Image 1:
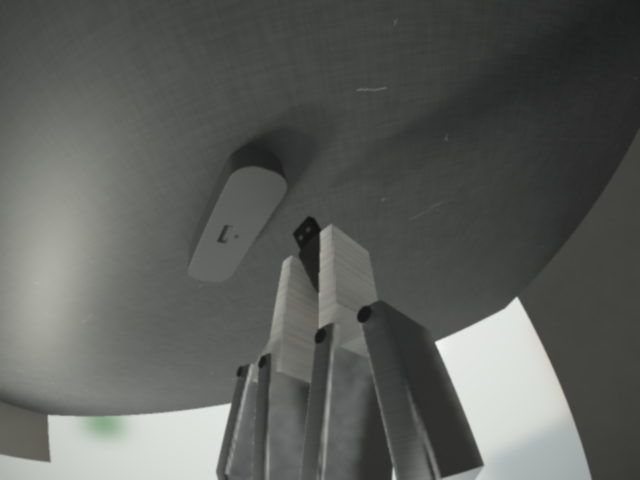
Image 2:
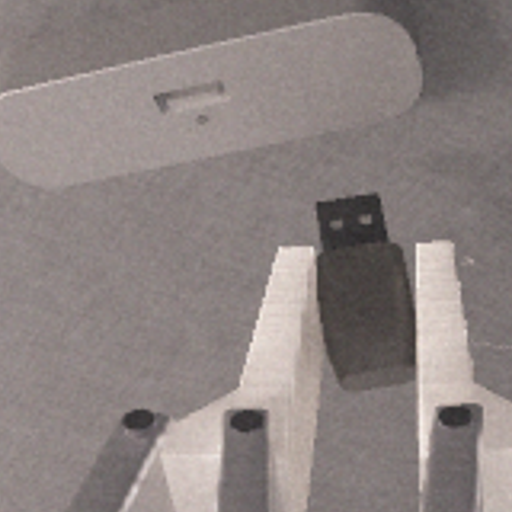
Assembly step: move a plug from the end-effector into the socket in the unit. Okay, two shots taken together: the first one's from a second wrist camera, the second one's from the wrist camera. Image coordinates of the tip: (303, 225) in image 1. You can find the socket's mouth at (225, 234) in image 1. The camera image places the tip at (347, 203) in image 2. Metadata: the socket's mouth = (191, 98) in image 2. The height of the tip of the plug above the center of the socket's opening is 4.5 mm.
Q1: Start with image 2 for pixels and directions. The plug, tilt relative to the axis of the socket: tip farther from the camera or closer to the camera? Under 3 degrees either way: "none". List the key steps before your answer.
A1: If it were straight, the plug would be seen about 49° from end-on
It's seen about 56° from end-on
Its rear end leans 56 - 49 = 7° farther from the camera, so its tip points closer to the camera
So: Closer
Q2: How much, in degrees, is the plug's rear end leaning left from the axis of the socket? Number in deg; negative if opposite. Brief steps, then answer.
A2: Tip at (347, 203)
30 mm back along its center line: (373, 346)
If it were straight, that would be at (355, 338)
The difference has a component of 19.2 px right
At about 5.92 px/mm, that's 19.2 / 5.92 = 3.2 mm
Its rear end leans asin(3.2 / 30) = 6° that way, so its tip points left
So: -6
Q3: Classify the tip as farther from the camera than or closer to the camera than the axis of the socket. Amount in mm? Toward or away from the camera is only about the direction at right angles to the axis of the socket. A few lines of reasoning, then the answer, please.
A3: Image 2: tip at (347, 203), socket at (191, 98)
Image 1: tip at (303, 225), socket at (225, 234)
Let g be the gap along the axis, d the offset away from image 2's camera, and s the offset to the right in image 2
s ≈ 28.2 mm
In image 2 it looks 16.7 mm out along the axis: 0.69 g + 0.72 d - 0.08 s = 16.7
In image 1 it looks 35.0 mm across the axis (right is positive): 0.77 d + 0.64 s = 35.0
Solving: g = 4.5 mm, d = 22.0 mm
So: Farther, 22.0 mm
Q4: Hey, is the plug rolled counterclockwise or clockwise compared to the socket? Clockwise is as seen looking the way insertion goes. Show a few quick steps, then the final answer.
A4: Across its tip, its midline runs from (315, 208) to (379, 198)
Matched to the socket, that would run from (316, 211) to (378, 195)
So it's rolled about 9° clockwise
So: Clockwise
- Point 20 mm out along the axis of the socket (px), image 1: (228, 270)
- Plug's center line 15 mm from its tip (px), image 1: (316, 250)
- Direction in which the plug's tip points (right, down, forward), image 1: [-0.40, -0.74, 0.54]
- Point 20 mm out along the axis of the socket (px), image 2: (183, 184)
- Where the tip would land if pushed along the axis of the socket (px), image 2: (346, 185)
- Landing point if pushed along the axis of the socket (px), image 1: (301, 218)
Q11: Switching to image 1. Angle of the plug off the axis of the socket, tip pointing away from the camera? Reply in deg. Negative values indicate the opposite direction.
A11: -1
